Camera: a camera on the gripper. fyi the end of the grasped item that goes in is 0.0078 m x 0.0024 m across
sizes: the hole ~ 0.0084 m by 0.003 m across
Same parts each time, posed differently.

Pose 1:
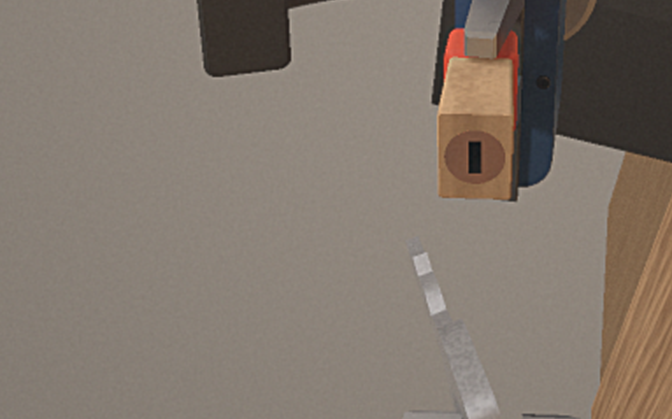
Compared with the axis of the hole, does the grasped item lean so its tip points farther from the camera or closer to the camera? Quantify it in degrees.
8 deg farther

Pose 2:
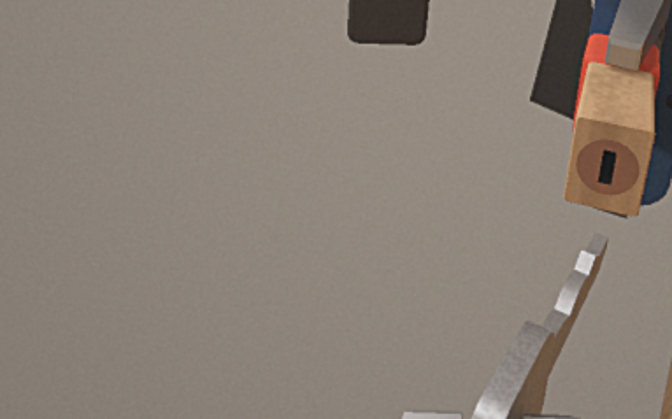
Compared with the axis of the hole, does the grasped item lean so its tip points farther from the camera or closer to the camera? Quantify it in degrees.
0 deg

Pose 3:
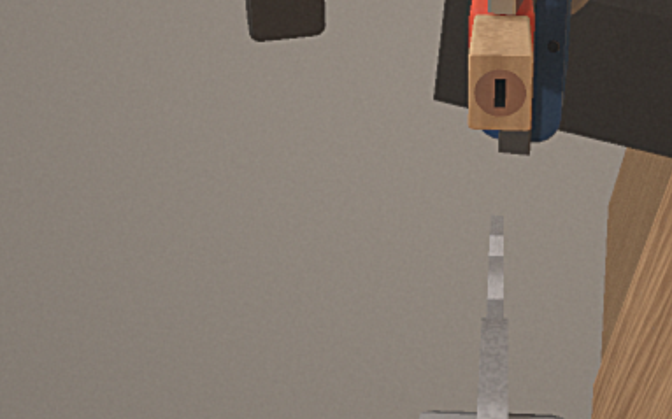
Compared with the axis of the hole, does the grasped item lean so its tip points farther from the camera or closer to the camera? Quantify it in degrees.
0 deg

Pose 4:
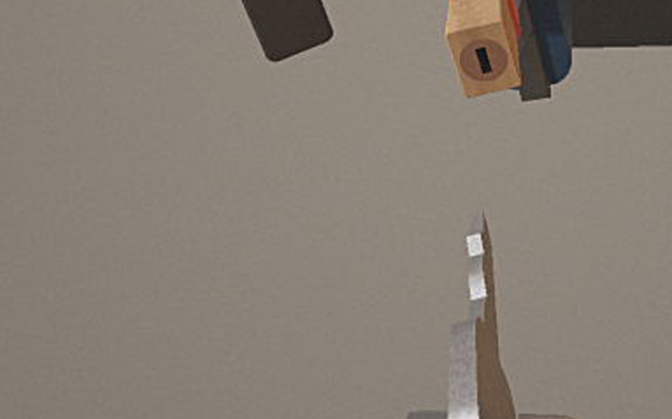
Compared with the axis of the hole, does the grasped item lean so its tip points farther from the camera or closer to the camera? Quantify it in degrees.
5 deg farther

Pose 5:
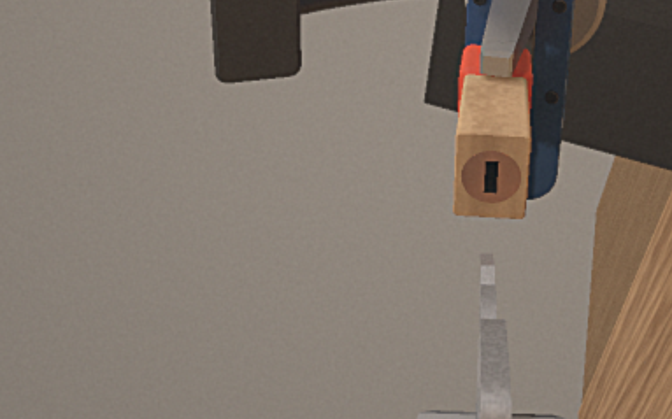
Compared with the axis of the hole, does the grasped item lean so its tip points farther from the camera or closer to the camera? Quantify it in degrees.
12 deg farther

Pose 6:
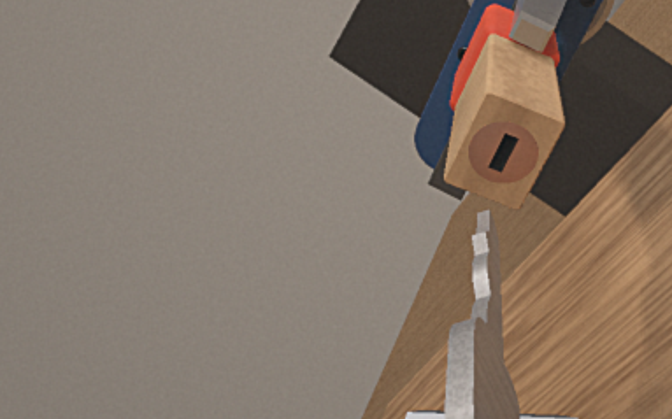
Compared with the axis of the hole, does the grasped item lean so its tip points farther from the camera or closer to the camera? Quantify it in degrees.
1 deg closer
